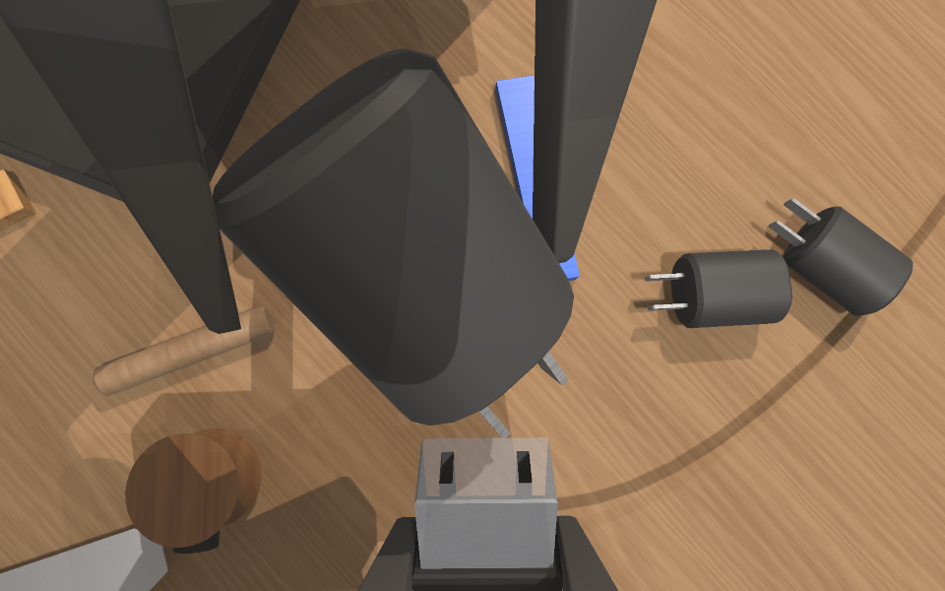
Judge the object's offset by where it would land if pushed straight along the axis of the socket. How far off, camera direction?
5.9 mm too far from the camera.
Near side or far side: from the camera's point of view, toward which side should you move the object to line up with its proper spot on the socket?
Near side
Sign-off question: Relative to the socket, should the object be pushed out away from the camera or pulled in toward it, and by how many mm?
In toward the camera, 5.9 mm
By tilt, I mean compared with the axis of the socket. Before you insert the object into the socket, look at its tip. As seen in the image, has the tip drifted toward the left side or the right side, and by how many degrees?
The right side, 29 degrees
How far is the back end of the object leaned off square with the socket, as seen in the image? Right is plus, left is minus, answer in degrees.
-29°
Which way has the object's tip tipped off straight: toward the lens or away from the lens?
Away from the lens, by 10°.
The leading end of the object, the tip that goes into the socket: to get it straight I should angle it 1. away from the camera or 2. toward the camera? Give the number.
2
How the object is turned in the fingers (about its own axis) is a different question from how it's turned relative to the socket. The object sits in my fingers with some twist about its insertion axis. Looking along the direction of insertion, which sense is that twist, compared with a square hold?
Counterclockwise
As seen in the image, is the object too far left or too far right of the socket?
Too far right
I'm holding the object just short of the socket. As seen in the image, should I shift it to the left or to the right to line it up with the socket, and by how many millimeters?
To the left, 6.8 mm
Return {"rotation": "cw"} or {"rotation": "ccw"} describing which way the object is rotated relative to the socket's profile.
{"rotation": "ccw"}
